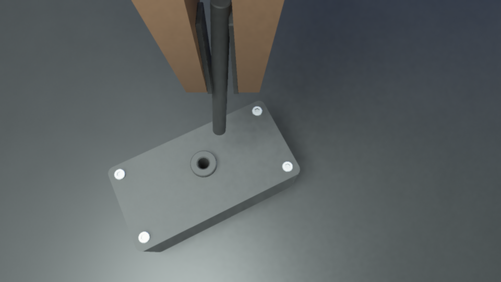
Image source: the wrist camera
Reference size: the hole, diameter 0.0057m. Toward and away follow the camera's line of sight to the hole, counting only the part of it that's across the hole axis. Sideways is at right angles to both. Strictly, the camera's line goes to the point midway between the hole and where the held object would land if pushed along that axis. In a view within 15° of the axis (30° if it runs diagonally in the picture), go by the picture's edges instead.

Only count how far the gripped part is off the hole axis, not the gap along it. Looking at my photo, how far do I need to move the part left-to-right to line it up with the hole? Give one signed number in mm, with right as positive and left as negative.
-11.8 mm
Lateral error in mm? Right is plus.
11.8 mm
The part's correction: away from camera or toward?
Toward the camera.
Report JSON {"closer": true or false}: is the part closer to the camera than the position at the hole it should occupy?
{"closer": false}
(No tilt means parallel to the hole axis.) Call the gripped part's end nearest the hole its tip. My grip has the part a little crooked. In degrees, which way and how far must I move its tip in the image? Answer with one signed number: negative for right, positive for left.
-8.4°
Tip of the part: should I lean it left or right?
Right.
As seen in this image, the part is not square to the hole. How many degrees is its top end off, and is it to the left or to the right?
8.4 degrees, to the right
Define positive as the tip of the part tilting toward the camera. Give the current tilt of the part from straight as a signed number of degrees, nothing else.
8.5
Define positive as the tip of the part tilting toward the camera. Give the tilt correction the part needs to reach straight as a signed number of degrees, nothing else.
-8.5
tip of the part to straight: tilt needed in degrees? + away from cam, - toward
+8.5°
